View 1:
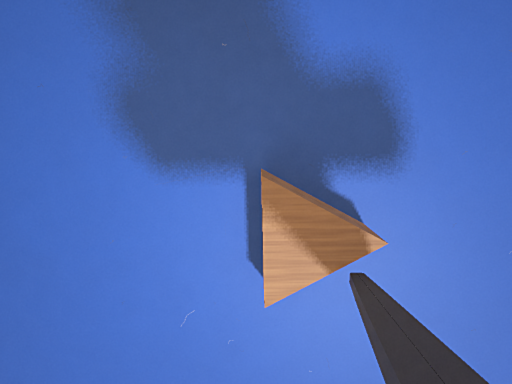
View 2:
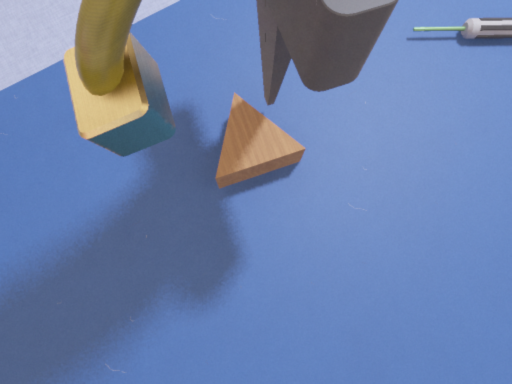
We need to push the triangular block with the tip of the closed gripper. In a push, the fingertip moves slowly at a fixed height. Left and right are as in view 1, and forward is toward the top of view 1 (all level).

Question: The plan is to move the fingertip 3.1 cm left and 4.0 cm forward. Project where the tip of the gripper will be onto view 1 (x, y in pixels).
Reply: (306, 211)

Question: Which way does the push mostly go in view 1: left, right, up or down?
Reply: up

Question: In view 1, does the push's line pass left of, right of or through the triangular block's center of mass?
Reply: Right of it

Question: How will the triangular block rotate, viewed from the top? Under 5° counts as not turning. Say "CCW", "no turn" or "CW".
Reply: CCW

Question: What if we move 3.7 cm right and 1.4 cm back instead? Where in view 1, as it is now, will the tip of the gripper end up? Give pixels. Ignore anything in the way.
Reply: (414, 297)

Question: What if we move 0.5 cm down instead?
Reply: (352, 271)
